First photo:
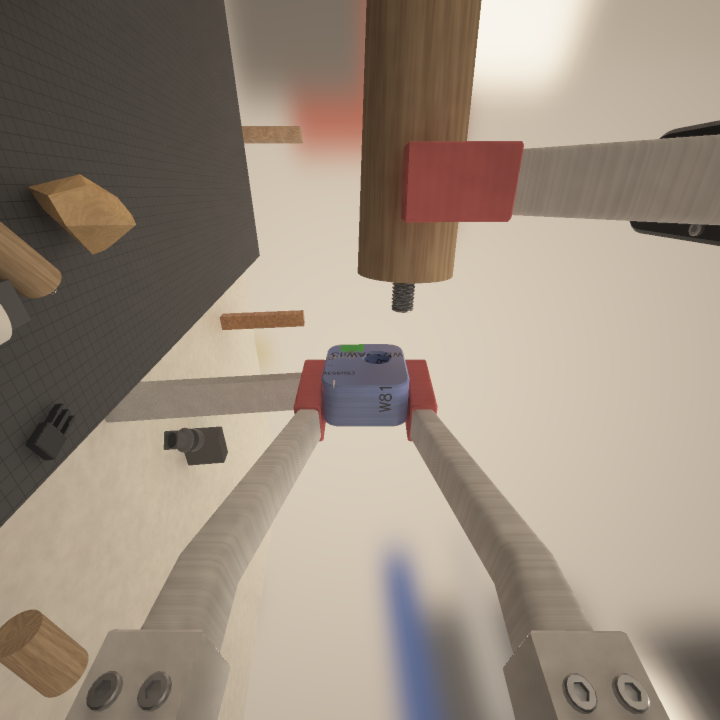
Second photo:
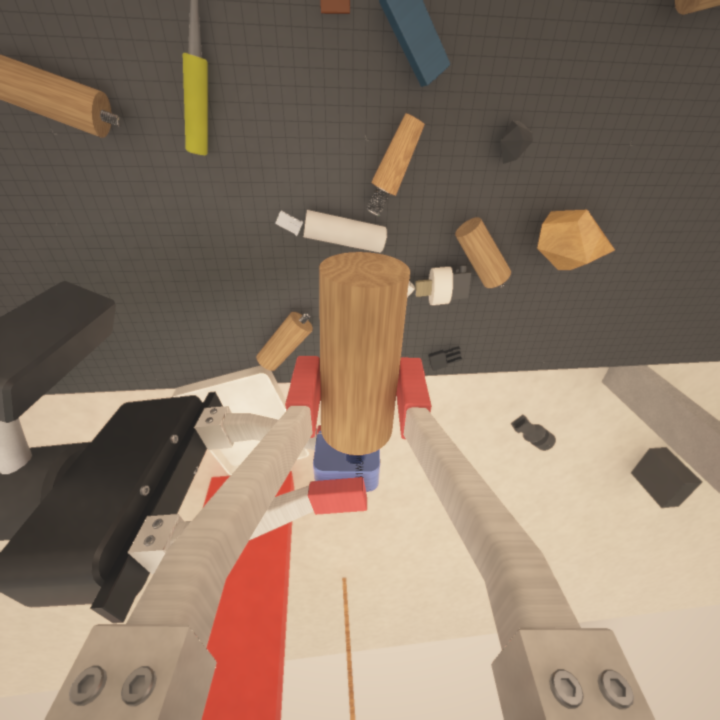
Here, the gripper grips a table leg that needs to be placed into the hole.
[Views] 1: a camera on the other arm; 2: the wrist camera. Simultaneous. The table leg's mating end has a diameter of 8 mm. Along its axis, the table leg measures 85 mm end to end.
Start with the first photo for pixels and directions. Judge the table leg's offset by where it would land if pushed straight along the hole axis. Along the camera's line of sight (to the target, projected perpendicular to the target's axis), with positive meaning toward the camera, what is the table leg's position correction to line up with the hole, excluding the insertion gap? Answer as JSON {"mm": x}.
{"mm": 0.9}

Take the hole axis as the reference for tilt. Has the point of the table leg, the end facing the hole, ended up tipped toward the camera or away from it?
Toward the camera

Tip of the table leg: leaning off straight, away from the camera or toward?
Toward

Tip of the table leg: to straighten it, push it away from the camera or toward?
Away

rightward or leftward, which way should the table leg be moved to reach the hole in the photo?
leftward

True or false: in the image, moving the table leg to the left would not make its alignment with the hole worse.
True
